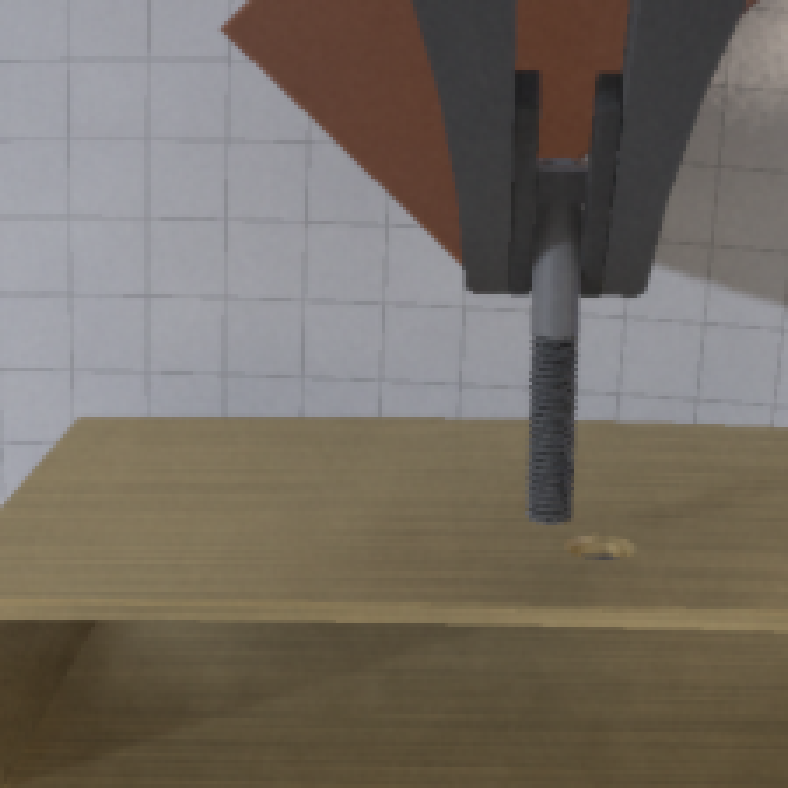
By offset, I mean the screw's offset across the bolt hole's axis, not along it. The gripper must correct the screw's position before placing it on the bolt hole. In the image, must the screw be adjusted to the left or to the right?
To the right

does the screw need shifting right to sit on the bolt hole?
yes
